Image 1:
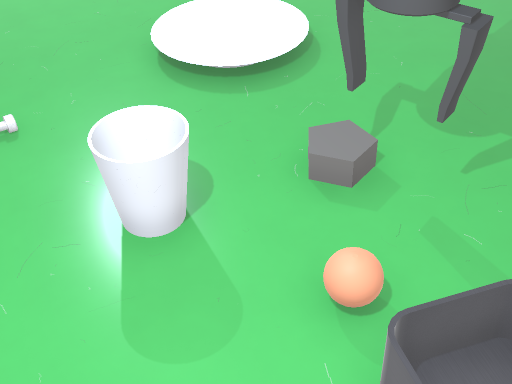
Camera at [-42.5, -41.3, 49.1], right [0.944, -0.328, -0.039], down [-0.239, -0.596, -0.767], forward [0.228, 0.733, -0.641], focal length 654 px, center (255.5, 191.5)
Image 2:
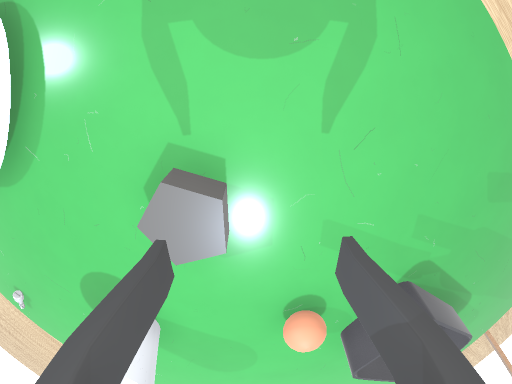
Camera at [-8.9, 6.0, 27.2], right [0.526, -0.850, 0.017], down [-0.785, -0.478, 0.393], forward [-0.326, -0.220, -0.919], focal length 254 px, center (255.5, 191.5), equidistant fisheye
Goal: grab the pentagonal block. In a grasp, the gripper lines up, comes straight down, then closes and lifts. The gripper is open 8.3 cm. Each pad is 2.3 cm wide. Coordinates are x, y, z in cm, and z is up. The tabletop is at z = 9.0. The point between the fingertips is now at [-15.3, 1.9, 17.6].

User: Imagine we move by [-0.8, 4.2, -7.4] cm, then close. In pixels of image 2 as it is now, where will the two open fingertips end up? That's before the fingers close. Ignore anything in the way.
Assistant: [145, 179] and [255, 176]

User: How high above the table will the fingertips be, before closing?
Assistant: 1.3 cm

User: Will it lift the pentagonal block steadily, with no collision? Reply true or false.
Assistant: false

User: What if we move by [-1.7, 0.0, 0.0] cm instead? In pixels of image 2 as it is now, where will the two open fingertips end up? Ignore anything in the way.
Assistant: [159, 279] and [317, 279]

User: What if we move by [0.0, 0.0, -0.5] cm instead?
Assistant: [172, 254] and [335, 251]

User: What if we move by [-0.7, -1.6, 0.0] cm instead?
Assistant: [193, 281] and [351, 275]

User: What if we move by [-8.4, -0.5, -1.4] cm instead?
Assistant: [145, 321] and [257, 327]

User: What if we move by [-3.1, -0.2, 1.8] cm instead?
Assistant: [146, 319] and [309, 321]

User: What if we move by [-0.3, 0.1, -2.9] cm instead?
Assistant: [179, 232] and [320, 230]

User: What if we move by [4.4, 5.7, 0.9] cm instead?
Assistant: [85, 129] and [301, 116]

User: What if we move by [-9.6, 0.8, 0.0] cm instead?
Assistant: [120, 335] and [231, 346]
